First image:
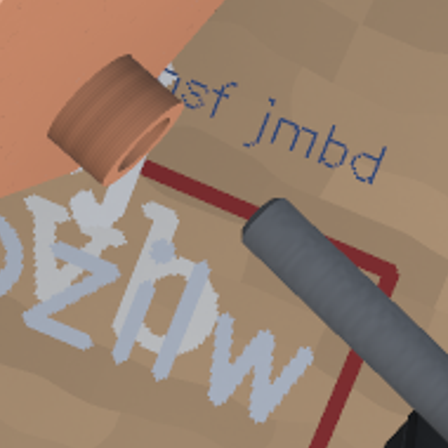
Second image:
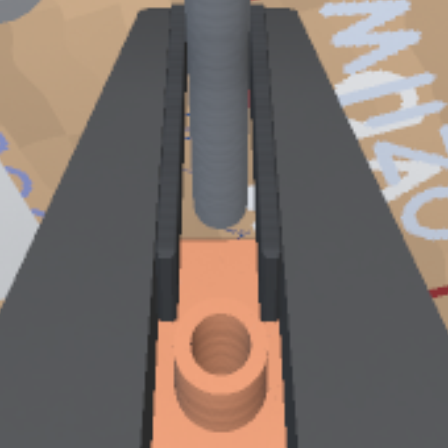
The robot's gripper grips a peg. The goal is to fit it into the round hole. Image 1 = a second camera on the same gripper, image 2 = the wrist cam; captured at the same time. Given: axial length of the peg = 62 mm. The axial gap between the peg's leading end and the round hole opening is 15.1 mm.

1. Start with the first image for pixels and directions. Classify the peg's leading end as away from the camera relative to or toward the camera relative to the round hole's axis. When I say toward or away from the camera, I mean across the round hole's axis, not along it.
Away
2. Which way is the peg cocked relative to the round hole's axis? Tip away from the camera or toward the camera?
Away
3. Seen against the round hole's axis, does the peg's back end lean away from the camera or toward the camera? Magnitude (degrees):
9 deg toward
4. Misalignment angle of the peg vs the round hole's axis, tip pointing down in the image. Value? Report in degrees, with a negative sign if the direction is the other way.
-2
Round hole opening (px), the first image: (144, 144)
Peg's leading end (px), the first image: (258, 215)
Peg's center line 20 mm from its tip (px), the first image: (372, 324)
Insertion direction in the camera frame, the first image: [-0.74, -0.67, -0.03]
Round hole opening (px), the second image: (220, 343)
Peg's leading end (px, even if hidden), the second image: (220, 205)
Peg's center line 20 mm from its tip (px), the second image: (219, 122)
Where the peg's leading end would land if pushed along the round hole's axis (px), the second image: (220, 275)
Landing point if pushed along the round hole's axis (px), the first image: (169, 136)
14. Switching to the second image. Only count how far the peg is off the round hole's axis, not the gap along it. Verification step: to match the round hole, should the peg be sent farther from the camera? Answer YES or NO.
NO
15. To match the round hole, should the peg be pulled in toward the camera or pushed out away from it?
Pulled in
